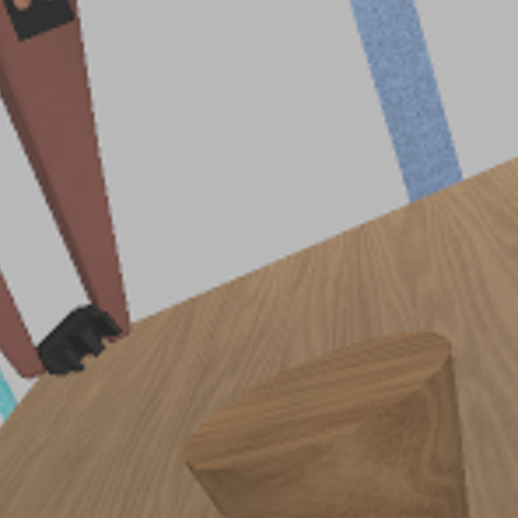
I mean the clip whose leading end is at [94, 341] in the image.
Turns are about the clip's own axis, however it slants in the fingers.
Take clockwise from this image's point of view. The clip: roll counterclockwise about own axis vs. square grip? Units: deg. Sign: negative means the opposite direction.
19
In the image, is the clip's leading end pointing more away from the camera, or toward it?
toward
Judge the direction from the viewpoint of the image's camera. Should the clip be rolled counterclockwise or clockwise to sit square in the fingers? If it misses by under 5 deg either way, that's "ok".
clockwise
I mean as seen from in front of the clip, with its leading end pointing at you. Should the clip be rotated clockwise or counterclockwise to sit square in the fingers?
clockwise
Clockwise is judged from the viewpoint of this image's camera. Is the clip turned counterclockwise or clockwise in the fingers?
counterclockwise
